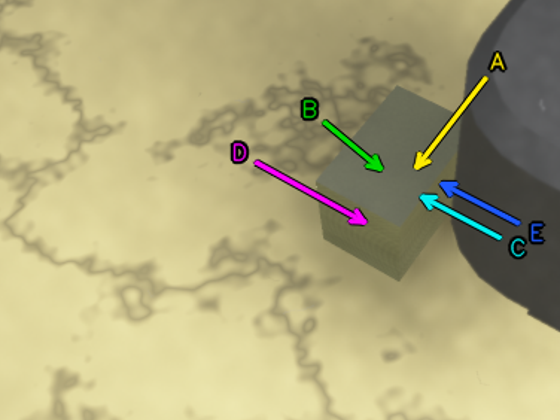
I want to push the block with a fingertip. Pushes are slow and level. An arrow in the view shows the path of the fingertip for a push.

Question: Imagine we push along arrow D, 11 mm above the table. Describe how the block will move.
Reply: It slides, and turns counterclockwise by about 25° (seen from above).
